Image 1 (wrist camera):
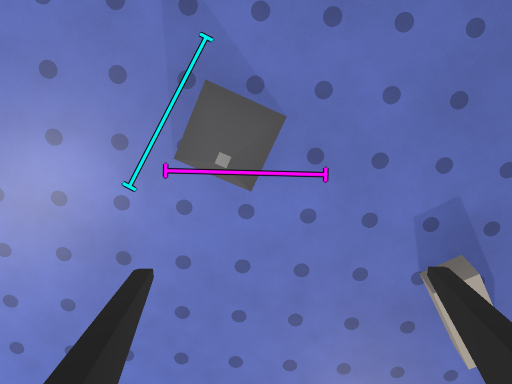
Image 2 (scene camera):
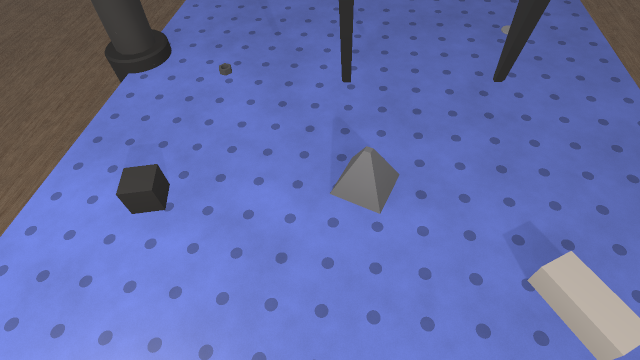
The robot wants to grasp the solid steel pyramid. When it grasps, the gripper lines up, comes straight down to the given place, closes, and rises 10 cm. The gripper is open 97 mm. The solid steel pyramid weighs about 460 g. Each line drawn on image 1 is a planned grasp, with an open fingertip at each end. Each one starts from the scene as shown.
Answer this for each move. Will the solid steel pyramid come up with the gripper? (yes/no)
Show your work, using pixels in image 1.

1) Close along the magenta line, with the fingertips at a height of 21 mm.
Open fingertips: (165, 170) and (325, 174)
Way in: clear.
The fingers overlap it by 14 mm from their tips.
They meet a corner or a slope.
That's too steep for friction to hold.
Answer: no

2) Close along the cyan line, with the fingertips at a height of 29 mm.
Open fingertips: (129, 186) and (206, 37)
Way in: clear.
Between the pads: nothing. They close 22 mm to the side of it.
Answer: no
